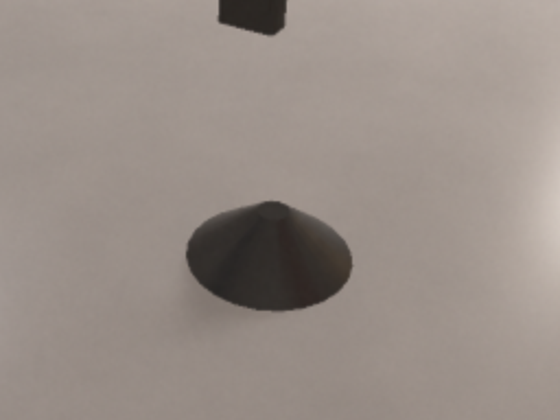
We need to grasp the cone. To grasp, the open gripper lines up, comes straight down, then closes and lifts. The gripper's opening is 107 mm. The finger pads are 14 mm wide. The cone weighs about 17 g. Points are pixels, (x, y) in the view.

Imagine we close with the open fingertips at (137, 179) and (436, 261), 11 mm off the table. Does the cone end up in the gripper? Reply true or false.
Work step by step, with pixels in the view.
Way in: clear.
The fingers overlap it by 8 mm from their tips.
They meet a corner or a slope.
That's too steep for friction to hold.
Answer: false
